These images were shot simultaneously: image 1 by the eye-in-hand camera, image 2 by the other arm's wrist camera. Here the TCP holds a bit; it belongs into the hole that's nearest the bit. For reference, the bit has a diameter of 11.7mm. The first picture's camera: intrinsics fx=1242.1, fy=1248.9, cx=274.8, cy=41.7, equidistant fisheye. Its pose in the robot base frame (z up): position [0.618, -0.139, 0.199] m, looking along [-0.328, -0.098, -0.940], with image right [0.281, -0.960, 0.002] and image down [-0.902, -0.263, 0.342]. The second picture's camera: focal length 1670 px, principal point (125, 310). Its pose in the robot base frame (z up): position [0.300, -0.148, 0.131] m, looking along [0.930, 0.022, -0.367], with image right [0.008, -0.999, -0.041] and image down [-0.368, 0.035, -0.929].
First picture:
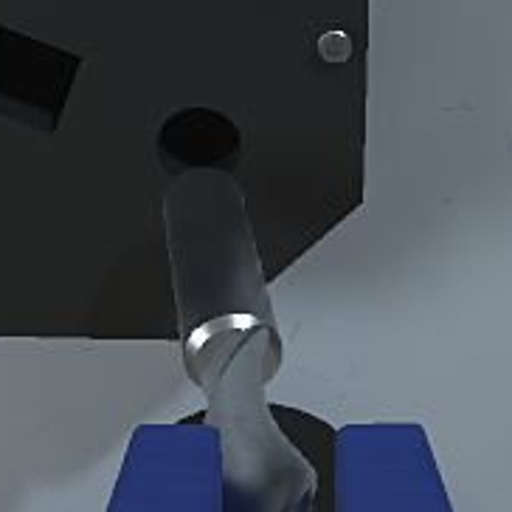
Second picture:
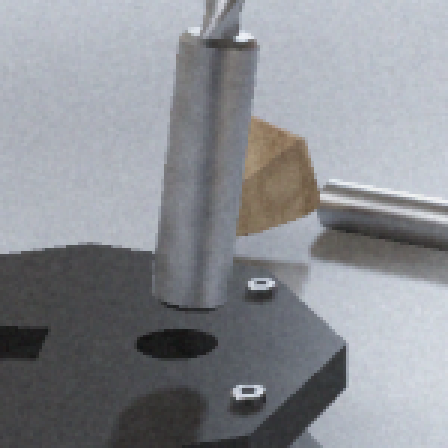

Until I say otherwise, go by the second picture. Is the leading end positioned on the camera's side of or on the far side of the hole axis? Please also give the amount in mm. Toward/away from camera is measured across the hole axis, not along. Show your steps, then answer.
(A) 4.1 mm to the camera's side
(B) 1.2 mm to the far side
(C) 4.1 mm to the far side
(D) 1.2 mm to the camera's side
The second picture: leading end at (188, 301), hole at (176, 343)
The first picture: leading end at (202, 199), hole at (199, 147)
Let g be the gap along the axis, d the offset away from the second picture's camera, and s the offset to the right in the second picture
s ≈ 2.1 mm
In the second picture it looks 6.3 mm out along the axis: 0.92 g + 0.39 d = 6.3
In the first picture it looks 7.5 mm out along the axis: 0.42 g - 0.89 d + 0.14 s = 7.5
Solving: g = 8.6 mm, d = -4.1 mm
Final answer: A
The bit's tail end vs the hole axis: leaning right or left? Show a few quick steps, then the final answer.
Leading end at (188, 301)
30 mm back along its center line: (211, 107)
If it were straight, that would be at (183, 108)
The difference has a component of 28.1 px right
At about 6.89 px/mm, that's 28.1 / 6.89 = 4.1 mm
Its tail end leans asin(4.1 / 30) = 8° that way, so its leading end points left
Final answer: Right
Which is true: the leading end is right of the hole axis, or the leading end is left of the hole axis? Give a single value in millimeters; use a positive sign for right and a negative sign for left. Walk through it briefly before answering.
Leading end at (188, 301), hole at (176, 343)
Gap along the axis ≈ 8.5 mm
Pushed straight in, it lands at (190, 353)
Its miss has a component of 13.3 px right
Scale that way ≈ 6.47 px/mm
Offset = 13.3 / 6.47 = 2.1 mm
Final answer: 2.1
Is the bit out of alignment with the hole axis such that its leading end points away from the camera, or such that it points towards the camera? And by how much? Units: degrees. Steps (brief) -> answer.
If it were straight, the bit would be seen about 69° from end-on
It's seen about 71° from end-on
Its tail end leans 71 - 69 = 2° away from the camera, so its leading end points towards the camera
Final answer: Towards, 2°
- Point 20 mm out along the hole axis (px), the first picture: (191, 209)
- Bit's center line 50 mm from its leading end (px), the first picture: (243, 408)
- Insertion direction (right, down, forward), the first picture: [0.00, -0.34, 0.94]
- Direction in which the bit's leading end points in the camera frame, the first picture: [-0.14, -0.34, 0.93]
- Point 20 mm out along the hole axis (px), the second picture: (172, 221)
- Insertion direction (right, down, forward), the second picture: [0.04, 0.93, 0.37]
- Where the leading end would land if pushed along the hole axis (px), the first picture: (205, 173)
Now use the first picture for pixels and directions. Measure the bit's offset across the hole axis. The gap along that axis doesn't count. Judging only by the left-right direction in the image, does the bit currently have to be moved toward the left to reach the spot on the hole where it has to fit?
Yes
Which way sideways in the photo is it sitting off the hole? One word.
right
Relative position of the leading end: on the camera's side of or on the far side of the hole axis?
Far side
